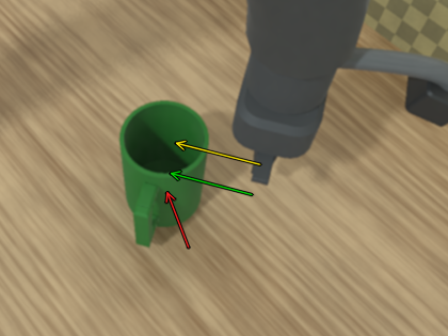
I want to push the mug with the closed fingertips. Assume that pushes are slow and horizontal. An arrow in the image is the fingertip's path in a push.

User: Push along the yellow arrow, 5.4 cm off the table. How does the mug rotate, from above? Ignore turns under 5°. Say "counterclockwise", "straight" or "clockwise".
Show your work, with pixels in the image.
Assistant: The push goes from (260, 164) to (176, 143).
In the image, it goes mostly left.
The center of mass is at (161, 176). Projected to the push's height, it's at (161, 170).
The push's line passes above the center of mass.
Pushing left, above the center of mass, turns it counterclockwise.
Answer: counterclockwise
